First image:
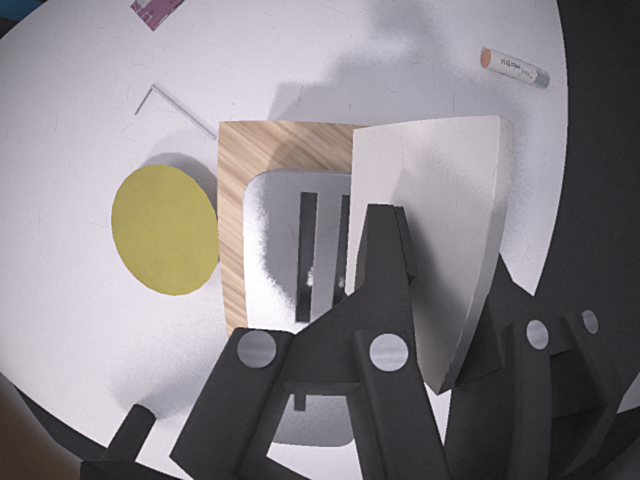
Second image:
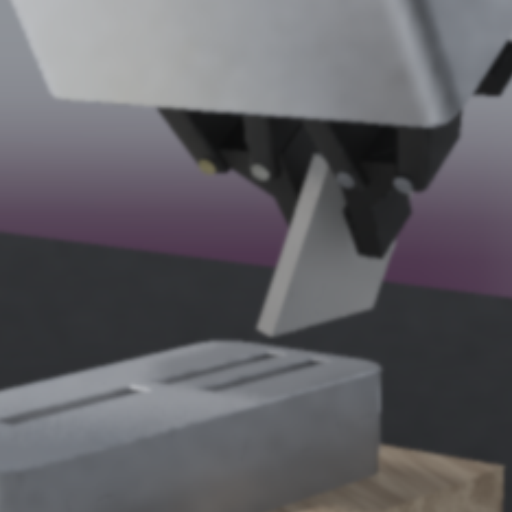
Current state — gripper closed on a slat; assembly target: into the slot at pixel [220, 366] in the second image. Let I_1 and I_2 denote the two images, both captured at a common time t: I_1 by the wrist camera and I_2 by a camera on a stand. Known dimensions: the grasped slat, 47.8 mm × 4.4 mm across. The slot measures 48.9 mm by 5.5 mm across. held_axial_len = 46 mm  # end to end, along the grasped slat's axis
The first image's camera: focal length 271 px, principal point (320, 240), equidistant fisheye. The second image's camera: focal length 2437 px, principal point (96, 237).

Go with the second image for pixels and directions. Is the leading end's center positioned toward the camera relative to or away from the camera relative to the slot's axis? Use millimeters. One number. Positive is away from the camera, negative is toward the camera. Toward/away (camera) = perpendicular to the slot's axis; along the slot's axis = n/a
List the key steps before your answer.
The second image: leading end at (316, 318), slot at (220, 366)
The first image: leading end at (356, 215), slot at (305, 263)
Let g be the gap along the axis, d the offset away from the second image's camera, and s the offset to the right in the second image
s ≈ 23.1 mm
In the second image it looks 12.2 mm out along the axis: 0.98 g + 0.2 d = 12.2
In the first image it looks -16.0 mm out along the axis: 0.38 g - 0.7 d - 0.6 s = -16.0
Solving: g = 10.6 mm, d = 8.8 mm
Final answer: 8.8
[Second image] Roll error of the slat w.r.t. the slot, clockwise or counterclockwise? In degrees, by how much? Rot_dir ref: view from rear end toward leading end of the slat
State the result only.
2° counterclockwise
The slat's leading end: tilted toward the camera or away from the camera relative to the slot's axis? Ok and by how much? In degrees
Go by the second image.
11° away
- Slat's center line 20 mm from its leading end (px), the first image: (395, 234)
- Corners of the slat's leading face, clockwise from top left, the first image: (353, 129), (367, 131), (357, 289), (344, 291)
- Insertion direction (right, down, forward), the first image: [0.02, -0.29, 0.96]
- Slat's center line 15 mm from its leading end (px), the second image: (334, 263)
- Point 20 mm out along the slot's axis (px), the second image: (221, 285)
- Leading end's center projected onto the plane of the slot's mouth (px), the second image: (315, 362)
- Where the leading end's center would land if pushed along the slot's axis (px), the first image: (352, 208)
